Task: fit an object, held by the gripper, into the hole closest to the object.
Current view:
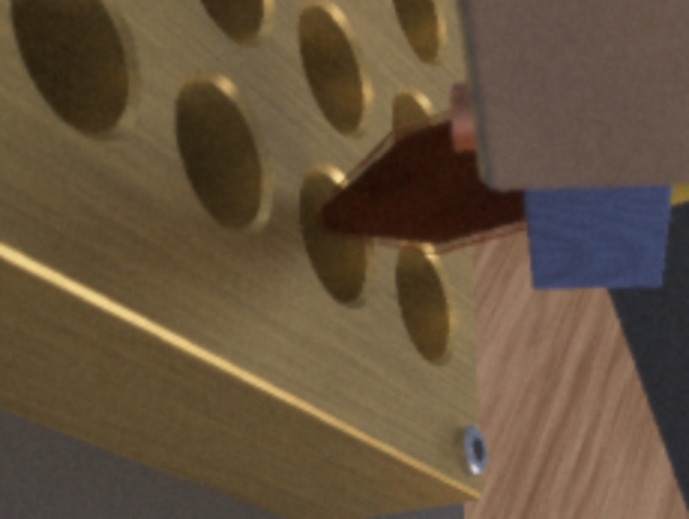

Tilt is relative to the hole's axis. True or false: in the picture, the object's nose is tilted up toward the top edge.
False
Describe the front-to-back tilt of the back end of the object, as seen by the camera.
Leaning toward the camera
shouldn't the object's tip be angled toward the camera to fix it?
yes
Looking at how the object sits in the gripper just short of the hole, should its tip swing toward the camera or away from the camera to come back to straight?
Its tip should swing 5° toward the camera.
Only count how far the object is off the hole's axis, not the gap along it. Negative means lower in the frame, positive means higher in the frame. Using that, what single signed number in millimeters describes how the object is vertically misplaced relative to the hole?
+2.2 mm
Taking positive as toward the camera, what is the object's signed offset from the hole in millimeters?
+3.3 mm
